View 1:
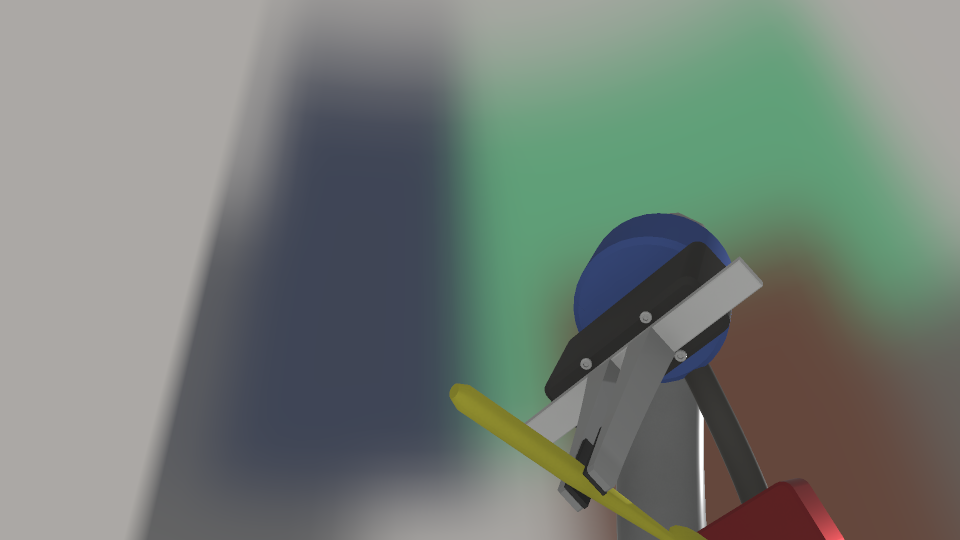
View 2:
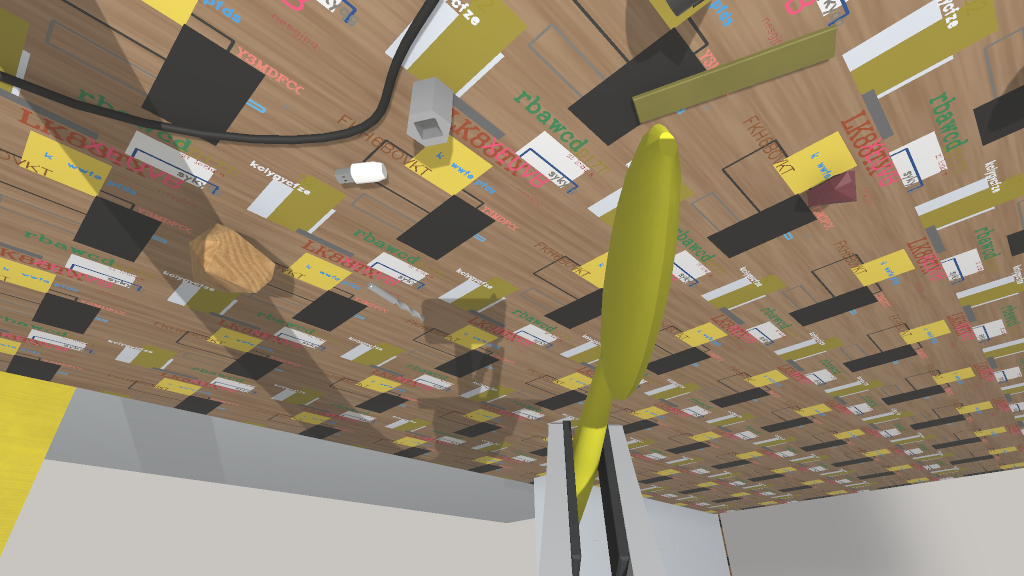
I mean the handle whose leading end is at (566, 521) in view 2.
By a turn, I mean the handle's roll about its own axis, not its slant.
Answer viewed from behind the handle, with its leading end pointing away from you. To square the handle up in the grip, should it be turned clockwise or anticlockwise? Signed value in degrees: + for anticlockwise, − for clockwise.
3
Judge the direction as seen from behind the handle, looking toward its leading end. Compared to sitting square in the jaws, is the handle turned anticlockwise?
No
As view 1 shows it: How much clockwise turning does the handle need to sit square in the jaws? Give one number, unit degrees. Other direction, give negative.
3
